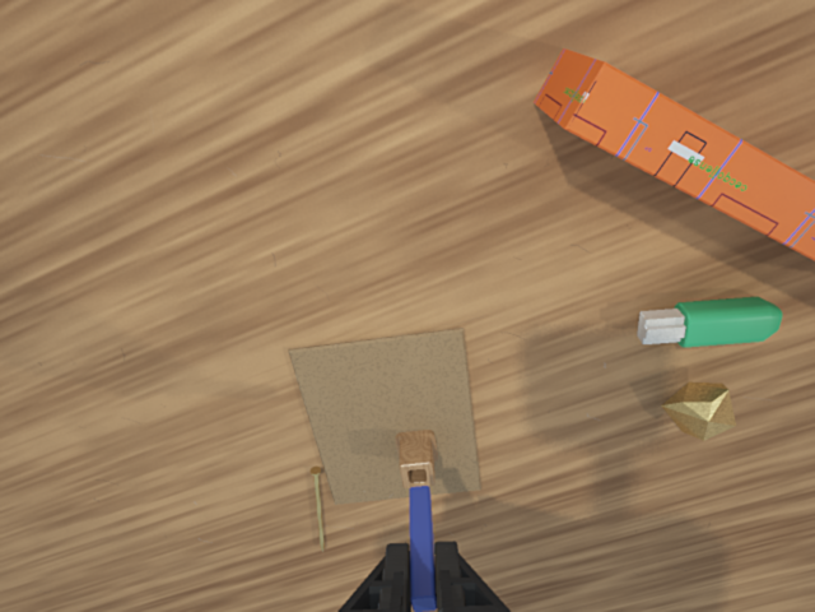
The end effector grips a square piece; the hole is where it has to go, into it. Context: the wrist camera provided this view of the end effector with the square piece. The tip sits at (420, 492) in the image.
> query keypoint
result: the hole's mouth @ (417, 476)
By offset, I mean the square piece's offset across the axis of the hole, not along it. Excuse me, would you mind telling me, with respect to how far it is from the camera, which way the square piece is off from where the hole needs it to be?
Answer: Too near the camera
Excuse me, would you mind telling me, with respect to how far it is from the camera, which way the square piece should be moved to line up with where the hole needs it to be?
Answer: Farther from the camera
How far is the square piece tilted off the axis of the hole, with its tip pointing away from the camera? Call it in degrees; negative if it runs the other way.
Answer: 0
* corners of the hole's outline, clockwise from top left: (407, 470), (425, 468), (427, 481), (409, 483)
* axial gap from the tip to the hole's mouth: 27 mm
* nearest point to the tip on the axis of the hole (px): (418, 529)
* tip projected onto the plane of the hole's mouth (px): (418, 441)
